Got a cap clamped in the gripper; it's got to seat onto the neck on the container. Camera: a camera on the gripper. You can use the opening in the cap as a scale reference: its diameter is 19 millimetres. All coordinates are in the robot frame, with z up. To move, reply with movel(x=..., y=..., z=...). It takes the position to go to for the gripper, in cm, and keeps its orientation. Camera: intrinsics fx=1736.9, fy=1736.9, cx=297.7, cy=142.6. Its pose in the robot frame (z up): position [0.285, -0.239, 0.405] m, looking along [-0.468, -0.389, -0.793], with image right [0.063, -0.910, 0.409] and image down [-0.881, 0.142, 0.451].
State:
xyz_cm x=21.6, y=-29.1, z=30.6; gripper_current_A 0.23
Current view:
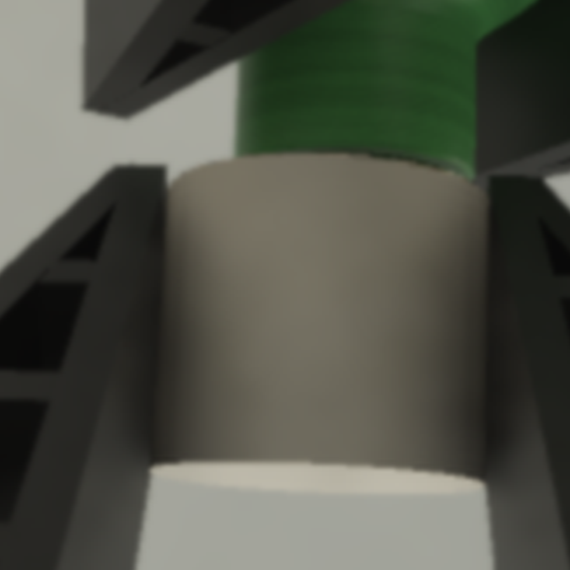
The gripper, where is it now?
x=21.6, y=-29.1, z=30.6
